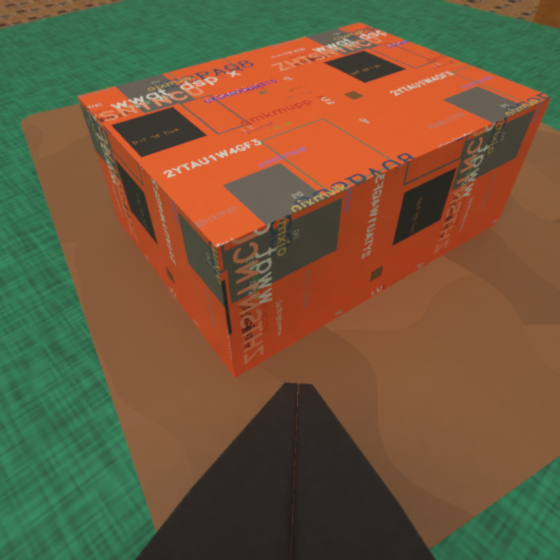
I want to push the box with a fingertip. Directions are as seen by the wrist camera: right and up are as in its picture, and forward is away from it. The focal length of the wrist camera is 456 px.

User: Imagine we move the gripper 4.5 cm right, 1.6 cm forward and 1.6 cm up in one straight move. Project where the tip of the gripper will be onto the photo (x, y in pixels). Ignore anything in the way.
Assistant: (421, 335)

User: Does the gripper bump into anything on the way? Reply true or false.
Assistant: false

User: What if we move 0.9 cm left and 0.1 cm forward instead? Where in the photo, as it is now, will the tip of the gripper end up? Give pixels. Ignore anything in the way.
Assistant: (270, 390)

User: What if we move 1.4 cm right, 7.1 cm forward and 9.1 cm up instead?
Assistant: (320, 168)
